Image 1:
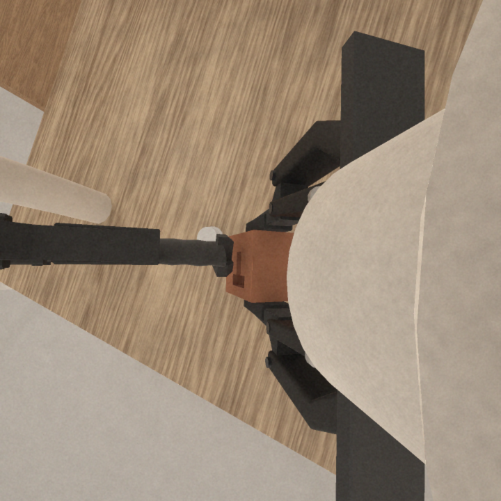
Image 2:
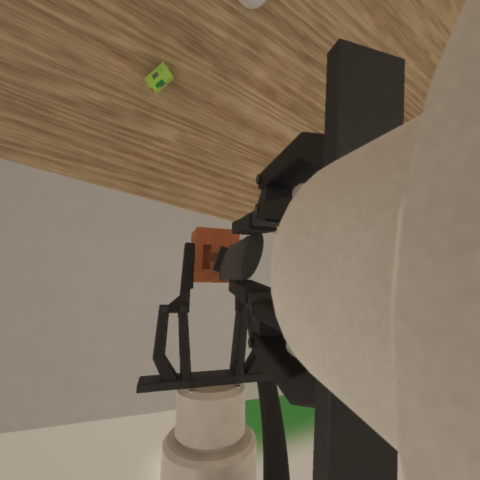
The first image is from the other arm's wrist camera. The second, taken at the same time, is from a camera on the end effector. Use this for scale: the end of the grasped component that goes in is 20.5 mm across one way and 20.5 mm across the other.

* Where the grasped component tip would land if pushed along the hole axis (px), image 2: (224,262)
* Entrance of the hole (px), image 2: (214,257)
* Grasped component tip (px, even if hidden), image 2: (226,262)
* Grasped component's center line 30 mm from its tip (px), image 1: (176,251)
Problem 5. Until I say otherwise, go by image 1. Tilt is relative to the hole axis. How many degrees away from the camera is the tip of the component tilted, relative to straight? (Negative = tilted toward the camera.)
-4.3°
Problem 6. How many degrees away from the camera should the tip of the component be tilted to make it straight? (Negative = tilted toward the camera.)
4.3°
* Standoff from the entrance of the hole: 6.3 mm
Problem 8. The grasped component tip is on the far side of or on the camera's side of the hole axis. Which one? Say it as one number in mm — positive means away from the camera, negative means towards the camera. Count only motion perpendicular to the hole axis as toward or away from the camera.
-4.5
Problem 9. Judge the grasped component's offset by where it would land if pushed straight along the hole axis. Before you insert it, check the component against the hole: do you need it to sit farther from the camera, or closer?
Farther
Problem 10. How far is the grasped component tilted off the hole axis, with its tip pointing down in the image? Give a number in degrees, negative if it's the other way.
0.7
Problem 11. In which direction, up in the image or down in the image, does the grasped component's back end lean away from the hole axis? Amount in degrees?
Up, 0.7°
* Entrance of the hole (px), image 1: (238,269)
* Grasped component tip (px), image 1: (231,253)
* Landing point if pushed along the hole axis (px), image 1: (241,254)
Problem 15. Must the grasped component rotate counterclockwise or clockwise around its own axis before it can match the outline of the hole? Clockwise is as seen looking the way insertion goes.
Counterclockwise
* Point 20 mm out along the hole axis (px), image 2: (219,256)
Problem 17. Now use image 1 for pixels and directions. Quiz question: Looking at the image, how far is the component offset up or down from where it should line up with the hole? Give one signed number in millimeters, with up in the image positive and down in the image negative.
+8.9 mm
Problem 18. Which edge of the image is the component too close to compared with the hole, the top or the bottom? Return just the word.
top
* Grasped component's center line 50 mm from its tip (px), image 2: (244,257)
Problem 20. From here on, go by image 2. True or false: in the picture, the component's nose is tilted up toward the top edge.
False
